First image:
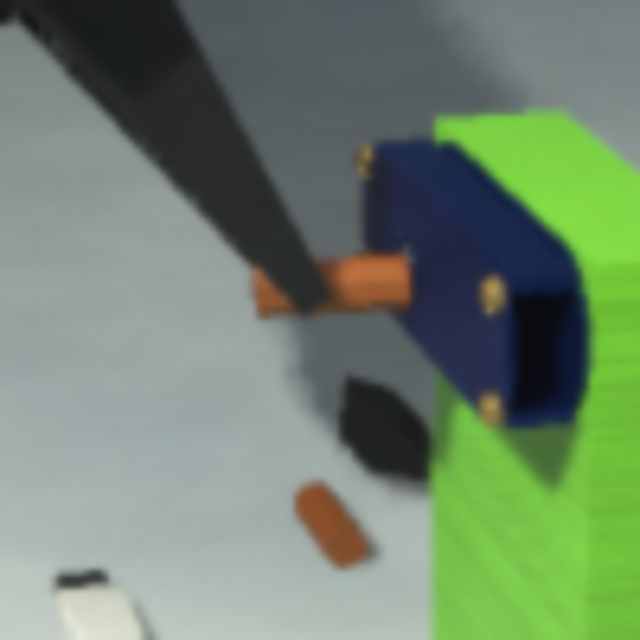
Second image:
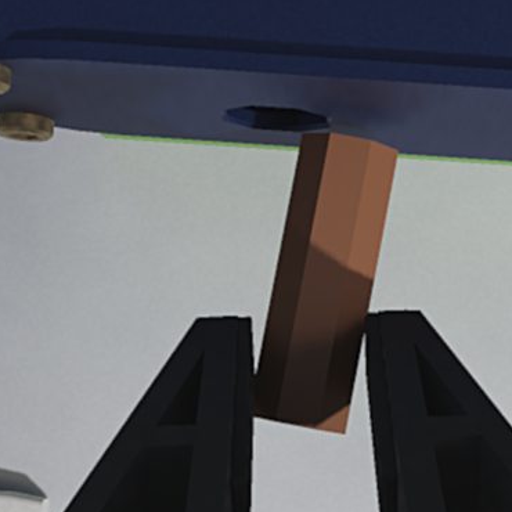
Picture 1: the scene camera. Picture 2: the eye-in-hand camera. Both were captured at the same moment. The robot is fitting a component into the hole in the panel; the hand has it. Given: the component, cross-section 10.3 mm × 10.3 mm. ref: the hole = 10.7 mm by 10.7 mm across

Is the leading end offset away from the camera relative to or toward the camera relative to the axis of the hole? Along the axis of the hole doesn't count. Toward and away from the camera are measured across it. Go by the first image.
Toward
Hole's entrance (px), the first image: [404, 264]
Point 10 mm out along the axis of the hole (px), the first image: [356, 268]
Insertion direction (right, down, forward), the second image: [0.07, -0.99, 0.09]

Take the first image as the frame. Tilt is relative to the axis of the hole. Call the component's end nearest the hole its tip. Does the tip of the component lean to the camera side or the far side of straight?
It leans to the camera side, by 7°.
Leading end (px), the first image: [405, 281]
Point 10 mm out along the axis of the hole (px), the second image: [269, 212]
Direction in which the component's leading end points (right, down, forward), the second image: [0.19, -0.98, 0.06]
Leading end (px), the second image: [349, 145]
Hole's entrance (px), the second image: [276, 119]
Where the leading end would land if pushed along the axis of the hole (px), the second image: [351, 126]
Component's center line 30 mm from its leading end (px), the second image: [297, 423]
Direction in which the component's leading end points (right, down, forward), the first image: [0.99, -0.06, 0.16]
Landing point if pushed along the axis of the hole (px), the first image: [415, 280]
